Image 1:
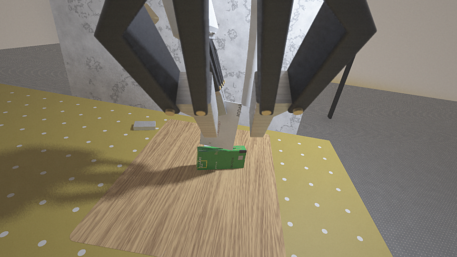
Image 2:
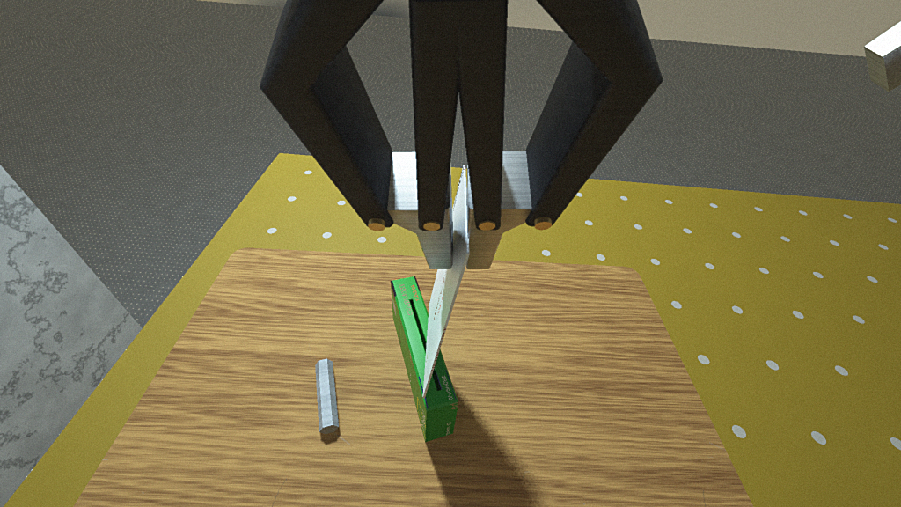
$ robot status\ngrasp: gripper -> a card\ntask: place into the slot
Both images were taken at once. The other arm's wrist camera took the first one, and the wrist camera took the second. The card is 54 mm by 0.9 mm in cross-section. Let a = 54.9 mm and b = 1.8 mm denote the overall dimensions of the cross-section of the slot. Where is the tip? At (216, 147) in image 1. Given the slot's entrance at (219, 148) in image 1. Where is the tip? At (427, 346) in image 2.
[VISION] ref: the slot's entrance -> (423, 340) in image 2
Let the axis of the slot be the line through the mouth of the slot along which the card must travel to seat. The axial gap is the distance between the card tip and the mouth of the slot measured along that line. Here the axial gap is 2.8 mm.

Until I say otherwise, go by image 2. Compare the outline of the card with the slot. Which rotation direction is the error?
Clockwise
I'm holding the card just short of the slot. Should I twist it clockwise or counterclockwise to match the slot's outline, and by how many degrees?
Counterclockwise, 19 degrees.
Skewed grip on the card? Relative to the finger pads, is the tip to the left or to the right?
Left
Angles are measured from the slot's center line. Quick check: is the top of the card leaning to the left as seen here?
No.
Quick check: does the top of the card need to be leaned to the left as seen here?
Yes.
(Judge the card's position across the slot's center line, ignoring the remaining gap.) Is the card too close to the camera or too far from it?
Too close
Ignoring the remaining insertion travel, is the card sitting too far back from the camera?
No.
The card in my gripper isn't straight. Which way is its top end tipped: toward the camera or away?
Away from the camera.
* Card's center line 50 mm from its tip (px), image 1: (219, 121)
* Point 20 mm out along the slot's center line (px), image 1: (220, 137)
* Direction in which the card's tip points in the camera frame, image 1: [-0.14, 0.80, 0.58]
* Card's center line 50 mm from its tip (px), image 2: (446, 275)
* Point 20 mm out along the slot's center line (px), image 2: (424, 316)
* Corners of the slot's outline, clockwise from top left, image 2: (409, 300), (412, 299), (440, 388), (437, 389)
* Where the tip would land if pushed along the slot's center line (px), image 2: (427, 349)
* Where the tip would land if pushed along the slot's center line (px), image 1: (215, 148)
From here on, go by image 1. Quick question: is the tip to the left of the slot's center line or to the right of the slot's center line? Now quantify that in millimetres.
Left, 5.5 mm
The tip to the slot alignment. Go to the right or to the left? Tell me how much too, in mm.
Right, 5.5 mm
